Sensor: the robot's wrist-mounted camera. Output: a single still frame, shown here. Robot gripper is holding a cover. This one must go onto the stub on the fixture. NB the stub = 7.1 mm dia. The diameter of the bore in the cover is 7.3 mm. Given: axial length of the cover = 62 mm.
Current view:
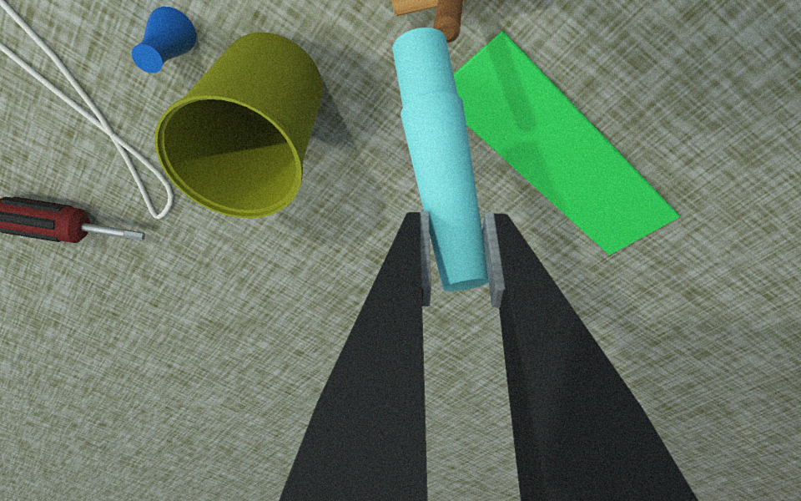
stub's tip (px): (446, 32)
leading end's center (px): (419, 44)
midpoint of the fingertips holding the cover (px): (455, 220)
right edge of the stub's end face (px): (454, 33)
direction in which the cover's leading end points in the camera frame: [-0.16, -0.95, 0.27]
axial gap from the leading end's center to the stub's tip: 8.7 mm
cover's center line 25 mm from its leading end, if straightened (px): (408, 95)
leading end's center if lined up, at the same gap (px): (444, 47)
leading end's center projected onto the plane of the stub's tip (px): (422, 29)
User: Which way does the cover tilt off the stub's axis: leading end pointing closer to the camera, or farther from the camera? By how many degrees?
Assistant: 29° closer
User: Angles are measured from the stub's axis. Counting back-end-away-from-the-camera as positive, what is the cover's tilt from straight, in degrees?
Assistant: 29 degrees
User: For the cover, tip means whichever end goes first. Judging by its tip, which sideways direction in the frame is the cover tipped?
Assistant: Left
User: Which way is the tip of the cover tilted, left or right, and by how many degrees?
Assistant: Left, 18 degrees
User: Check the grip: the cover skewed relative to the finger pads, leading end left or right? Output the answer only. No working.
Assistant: left
